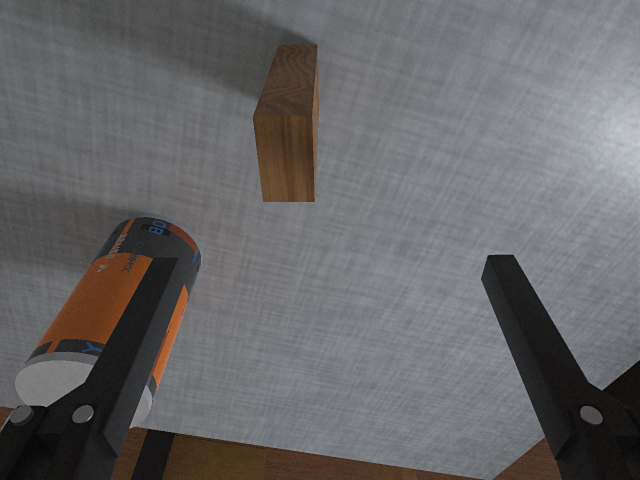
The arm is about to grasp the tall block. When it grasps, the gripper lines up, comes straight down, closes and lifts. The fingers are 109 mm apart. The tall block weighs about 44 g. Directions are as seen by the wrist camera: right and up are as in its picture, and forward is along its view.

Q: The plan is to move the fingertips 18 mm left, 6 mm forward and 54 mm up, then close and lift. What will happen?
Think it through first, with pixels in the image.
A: Open fingertips: [137, 125] and [428, 121]
Their height above the table: 91 mm
Way in: clear.
The fingers overlap it by 8 mm from their tips.
Width at the pads: 20 mm
Once gripped, the pads press on it head-on.
Weight: about 44 g
Center of mass: [294, 112], 14 mm horizontally from the middle of where it's gripped
The pads can hold that.
Answer: It's held firmly, and lifts cleanly.

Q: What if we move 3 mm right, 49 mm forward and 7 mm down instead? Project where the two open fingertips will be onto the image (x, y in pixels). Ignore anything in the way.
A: [222, 277] and [451, 276]

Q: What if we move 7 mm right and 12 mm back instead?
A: [190, 272] and [519, 270]

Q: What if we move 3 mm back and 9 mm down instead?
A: [178, 296] and [487, 295]

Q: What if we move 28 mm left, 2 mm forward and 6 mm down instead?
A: [109, 285] and [405, 283]

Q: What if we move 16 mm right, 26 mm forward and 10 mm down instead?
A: [239, 290] and [497, 288]

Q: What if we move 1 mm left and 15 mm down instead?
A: [179, 311] and [481, 309]

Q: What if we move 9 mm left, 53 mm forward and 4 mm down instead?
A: [199, 270] and [424, 269]

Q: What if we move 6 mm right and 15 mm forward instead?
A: [208, 267] and [483, 265]
